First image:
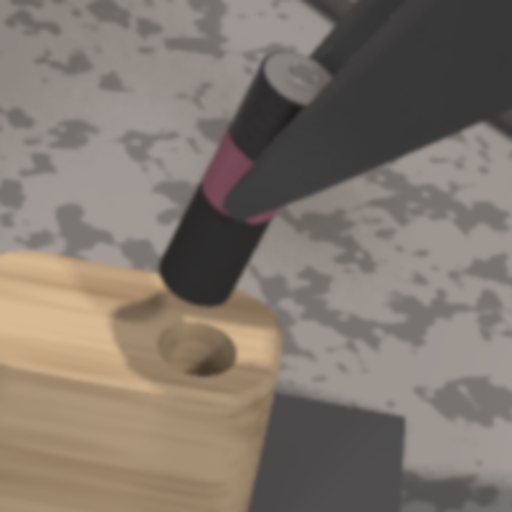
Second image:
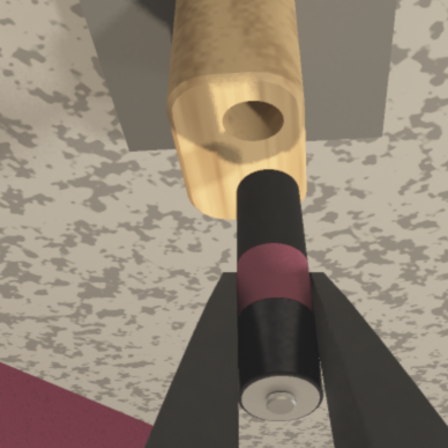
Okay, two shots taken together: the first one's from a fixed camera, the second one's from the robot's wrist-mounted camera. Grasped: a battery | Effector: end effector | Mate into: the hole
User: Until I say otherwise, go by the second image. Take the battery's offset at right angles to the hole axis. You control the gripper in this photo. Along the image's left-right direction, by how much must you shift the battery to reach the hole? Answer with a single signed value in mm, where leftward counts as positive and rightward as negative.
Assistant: +3 mm
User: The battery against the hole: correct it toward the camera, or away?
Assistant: toward the camera
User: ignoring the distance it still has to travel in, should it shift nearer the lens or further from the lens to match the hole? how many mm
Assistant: nearer the lens, 3 mm
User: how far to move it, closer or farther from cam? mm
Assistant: closer, 3 mm
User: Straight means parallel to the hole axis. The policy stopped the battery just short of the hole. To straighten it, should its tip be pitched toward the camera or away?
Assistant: Its tip should be pitched toward the camera.
